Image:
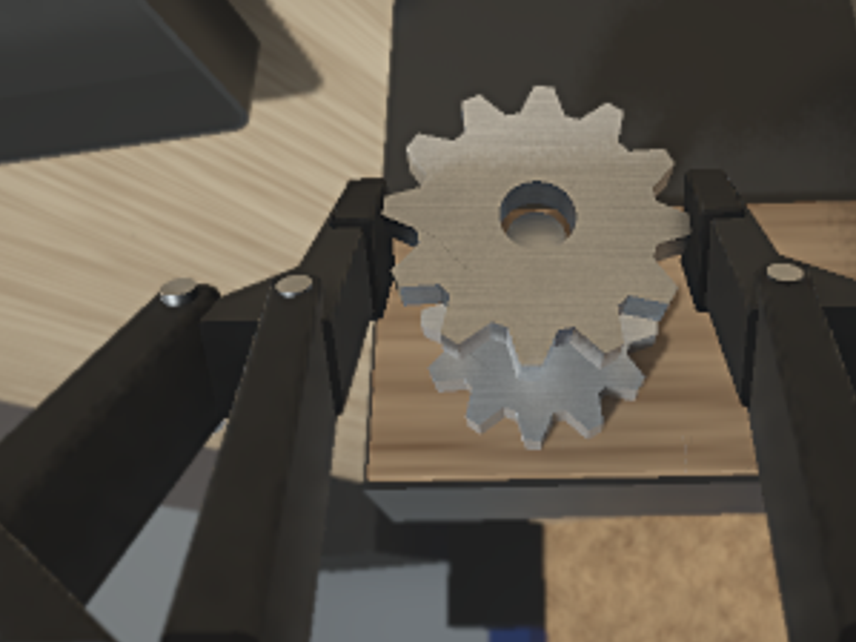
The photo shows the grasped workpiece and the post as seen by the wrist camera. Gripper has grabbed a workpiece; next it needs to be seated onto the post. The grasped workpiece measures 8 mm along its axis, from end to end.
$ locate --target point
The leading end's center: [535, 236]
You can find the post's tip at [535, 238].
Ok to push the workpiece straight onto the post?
Not yet. Tilt the workpiece's tail end 4° left, pivoting on its leading end. Then push it straight on.
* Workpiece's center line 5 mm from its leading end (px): [536, 223]
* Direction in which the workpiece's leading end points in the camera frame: [-0.03, 0.46, 0.89]
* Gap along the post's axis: 1.7 mm
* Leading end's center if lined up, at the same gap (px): [535, 234]
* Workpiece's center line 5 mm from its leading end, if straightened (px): [534, 223]
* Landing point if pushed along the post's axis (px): [535, 240]
